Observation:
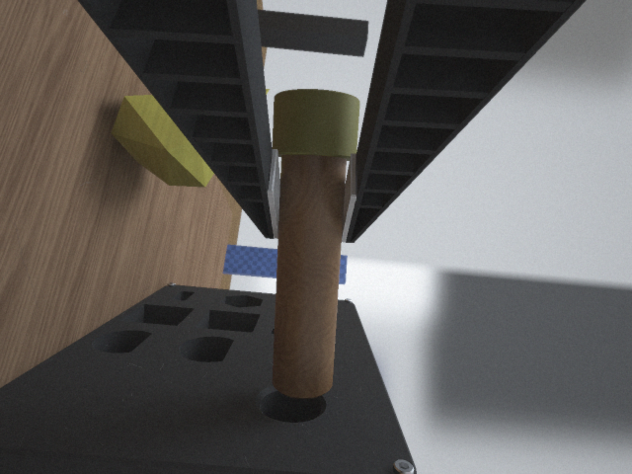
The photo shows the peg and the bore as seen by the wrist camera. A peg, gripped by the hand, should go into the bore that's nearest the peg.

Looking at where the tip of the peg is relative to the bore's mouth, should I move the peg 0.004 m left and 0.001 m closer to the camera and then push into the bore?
Not yet. Tilt the peg's rear end 2.3° right, pivoting on its tip. Then make that move, and slide it straight in.
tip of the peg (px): (302, 384)
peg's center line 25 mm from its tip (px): (305, 328)
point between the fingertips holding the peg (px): (310, 222)
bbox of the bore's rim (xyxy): [260, 385, 321, 419]
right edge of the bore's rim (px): (321, 404)
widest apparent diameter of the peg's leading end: 54 px
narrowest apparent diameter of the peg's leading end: 28 px
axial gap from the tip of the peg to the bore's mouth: 0.008 m
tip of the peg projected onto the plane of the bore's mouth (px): (300, 400)
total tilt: 2.7°
